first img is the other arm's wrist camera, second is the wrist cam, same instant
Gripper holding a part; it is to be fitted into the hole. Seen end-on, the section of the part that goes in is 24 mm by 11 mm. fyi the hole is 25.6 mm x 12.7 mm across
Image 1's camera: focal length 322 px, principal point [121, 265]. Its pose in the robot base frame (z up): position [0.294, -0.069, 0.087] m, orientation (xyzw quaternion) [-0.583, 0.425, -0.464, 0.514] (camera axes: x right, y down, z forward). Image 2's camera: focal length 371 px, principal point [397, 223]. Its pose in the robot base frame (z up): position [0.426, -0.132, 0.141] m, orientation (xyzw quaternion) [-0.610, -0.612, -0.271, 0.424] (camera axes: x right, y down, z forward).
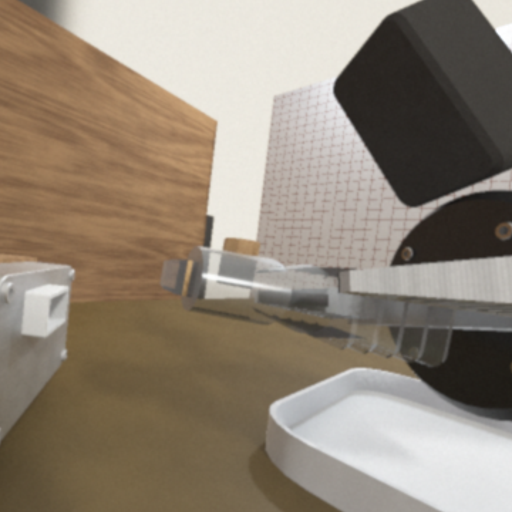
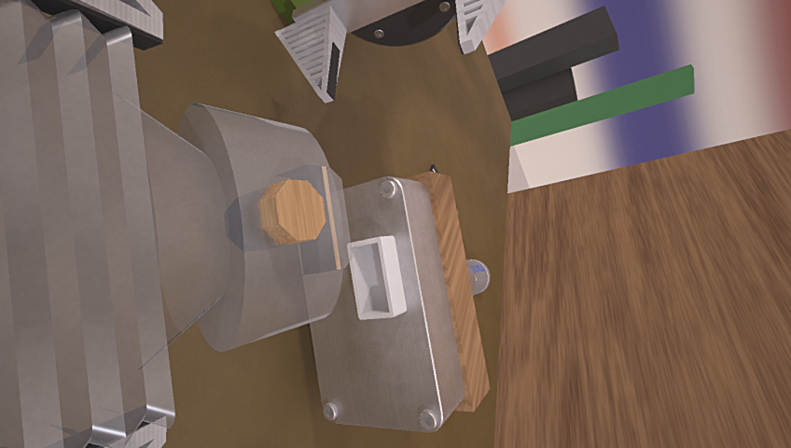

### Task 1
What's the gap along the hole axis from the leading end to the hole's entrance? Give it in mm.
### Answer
40 mm
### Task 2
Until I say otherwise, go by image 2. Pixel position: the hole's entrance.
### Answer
[369, 279]
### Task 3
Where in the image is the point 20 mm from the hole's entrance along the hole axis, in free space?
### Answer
[334, 288]
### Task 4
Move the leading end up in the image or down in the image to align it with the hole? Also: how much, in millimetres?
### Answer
19 mm down
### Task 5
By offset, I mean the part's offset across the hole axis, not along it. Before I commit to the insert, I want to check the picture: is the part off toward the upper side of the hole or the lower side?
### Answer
It's off toward the upper side in the picture.
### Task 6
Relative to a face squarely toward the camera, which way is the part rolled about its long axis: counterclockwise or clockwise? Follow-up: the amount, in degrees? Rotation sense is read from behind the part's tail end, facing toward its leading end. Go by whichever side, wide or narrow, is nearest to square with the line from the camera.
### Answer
8° counterclockwise
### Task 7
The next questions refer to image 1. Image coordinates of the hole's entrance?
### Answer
[58, 309]
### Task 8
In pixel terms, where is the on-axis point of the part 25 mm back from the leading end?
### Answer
[236, 286]
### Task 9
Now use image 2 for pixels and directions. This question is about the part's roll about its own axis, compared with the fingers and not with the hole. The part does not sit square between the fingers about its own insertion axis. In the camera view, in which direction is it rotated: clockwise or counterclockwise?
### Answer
Counterclockwise
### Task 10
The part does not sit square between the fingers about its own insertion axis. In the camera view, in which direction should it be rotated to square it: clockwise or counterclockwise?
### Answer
Clockwise
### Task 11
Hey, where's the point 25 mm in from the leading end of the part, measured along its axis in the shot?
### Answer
[245, 224]
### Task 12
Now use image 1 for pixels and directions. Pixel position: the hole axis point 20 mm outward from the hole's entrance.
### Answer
[106, 315]
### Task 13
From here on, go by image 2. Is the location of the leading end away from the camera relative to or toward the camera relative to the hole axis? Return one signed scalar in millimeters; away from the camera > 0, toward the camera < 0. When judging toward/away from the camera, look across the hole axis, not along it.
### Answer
-20
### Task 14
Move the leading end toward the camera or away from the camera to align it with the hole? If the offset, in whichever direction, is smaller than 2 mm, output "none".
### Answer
away
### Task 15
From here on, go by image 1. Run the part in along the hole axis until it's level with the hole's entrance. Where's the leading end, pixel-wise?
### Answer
[49, 260]
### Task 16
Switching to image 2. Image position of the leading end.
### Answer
[334, 220]
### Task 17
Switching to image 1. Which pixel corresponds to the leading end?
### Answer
[163, 273]
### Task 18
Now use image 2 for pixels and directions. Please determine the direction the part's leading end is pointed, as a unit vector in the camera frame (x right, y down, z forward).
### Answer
[0.56, -0.04, 0.83]
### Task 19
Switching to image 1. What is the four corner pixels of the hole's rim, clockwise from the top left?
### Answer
[50, 298], [67, 291], [64, 318], [47, 332]
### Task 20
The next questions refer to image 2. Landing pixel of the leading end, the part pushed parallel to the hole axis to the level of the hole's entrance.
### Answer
[409, 219]
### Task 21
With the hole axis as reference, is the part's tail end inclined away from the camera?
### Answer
yes
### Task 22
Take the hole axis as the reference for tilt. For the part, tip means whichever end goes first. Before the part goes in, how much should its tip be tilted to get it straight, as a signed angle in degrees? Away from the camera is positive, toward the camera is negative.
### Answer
+4°
